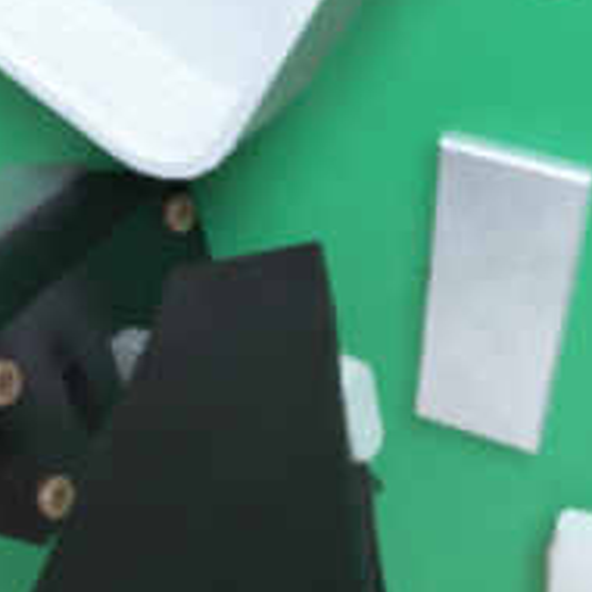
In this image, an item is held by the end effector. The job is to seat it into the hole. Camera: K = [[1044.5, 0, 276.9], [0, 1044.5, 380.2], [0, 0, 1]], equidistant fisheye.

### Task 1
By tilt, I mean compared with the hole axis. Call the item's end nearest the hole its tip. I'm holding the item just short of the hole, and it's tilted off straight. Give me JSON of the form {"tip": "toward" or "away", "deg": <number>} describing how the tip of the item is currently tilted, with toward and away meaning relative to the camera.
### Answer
{"tip": "away", "deg": 3.9}
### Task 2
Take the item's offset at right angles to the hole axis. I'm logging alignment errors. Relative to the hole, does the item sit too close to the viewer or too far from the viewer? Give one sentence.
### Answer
It sits too far from the viewer.
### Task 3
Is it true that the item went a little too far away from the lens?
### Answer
Yes
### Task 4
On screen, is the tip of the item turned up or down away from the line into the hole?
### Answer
up
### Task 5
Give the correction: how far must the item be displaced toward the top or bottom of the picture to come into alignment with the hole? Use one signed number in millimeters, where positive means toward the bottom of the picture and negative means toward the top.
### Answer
+5.3 mm
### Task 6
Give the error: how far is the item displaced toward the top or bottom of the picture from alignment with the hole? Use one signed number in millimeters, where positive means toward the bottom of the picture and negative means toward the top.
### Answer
-5.3 mm
